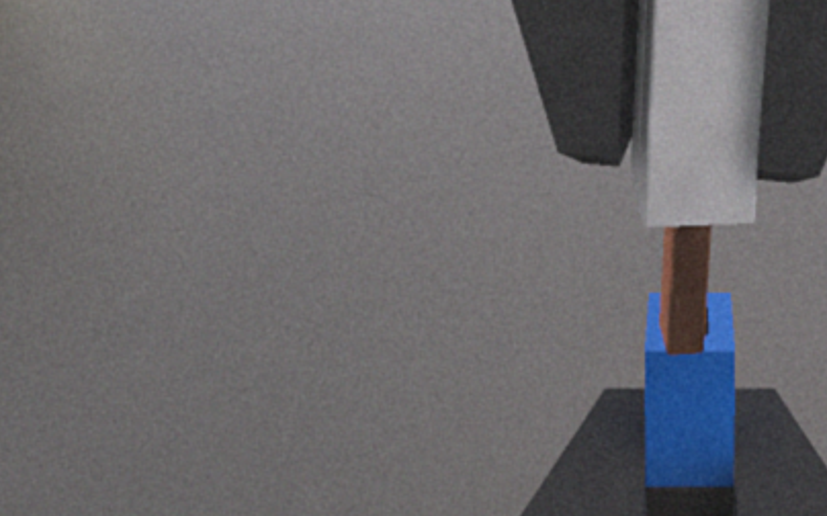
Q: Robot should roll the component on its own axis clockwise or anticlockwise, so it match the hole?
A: clockwise
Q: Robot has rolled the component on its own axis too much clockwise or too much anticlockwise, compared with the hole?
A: anticlockwise
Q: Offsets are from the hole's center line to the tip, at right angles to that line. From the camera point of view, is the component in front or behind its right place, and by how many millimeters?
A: In front, 8.1 mm
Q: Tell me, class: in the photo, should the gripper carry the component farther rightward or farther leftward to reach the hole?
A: It should carry it farther rightward.
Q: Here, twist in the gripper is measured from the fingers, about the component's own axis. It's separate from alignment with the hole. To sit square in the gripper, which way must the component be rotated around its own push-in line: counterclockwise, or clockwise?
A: It must be rotated clockwise, by 16.0 degrees.
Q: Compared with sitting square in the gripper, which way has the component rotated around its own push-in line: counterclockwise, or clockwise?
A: It has rotated counterclockwise, by 16.0 degrees.
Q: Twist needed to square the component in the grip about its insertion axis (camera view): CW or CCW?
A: CW
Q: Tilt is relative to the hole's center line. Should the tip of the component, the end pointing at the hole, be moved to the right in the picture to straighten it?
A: Yes
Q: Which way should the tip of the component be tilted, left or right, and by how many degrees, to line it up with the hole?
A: Right, 3.1 degrees
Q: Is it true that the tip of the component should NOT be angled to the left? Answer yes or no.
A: yes
